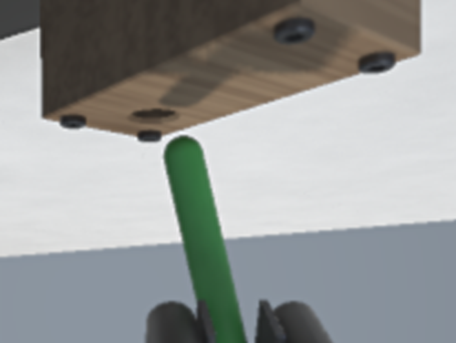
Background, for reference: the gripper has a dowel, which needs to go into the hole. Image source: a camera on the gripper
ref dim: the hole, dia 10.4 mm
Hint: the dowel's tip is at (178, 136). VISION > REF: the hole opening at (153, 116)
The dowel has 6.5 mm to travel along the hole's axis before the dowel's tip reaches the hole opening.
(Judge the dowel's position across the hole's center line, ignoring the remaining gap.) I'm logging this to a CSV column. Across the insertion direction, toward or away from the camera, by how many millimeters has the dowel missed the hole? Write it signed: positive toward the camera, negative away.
6.8

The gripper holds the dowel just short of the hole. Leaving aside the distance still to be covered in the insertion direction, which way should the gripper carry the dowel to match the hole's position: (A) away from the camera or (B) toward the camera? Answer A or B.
A

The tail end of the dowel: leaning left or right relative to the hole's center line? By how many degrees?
Right, 13°

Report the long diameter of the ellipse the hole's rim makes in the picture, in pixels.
44 px

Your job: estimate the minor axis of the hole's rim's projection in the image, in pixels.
13 px

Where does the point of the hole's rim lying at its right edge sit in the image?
(176, 116)

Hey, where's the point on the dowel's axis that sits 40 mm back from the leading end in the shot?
(219, 310)

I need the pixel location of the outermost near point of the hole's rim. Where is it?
(153, 110)

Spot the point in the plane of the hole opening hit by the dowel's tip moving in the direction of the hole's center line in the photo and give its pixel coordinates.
(178, 107)

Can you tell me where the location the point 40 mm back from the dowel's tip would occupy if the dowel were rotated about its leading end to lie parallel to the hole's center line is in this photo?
(180, 315)
